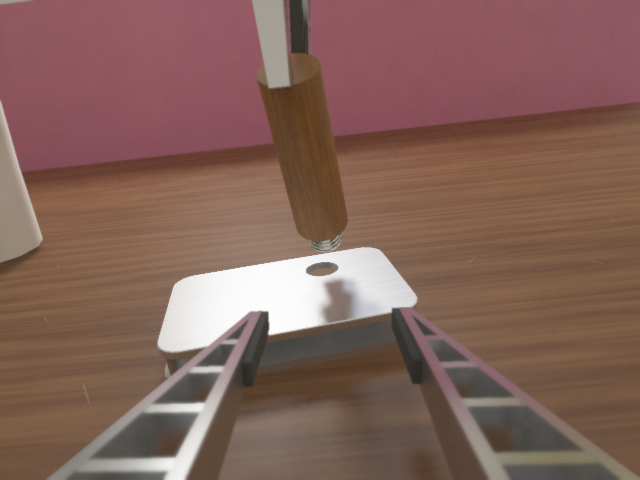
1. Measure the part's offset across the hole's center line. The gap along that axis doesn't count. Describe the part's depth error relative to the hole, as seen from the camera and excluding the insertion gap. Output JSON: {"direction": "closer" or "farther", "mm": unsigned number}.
{"direction": "farther", "mm": 2.3}
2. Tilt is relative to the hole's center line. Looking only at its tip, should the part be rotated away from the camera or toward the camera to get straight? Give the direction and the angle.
Toward the camera, 25.9°
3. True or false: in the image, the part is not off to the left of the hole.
True
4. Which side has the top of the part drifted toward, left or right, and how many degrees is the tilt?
Left, 4.3°
